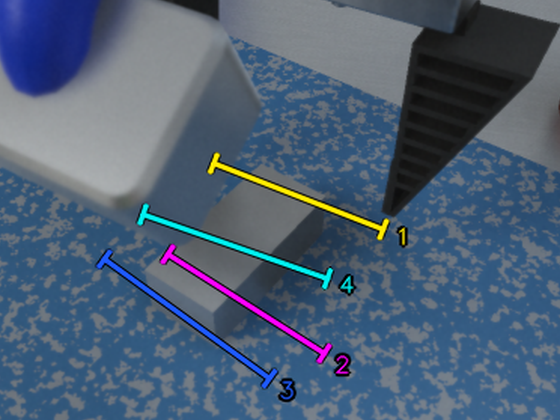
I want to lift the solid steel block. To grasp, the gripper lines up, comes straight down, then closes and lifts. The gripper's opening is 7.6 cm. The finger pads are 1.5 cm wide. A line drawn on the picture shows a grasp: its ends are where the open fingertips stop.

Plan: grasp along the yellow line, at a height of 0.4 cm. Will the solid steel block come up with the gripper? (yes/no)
no
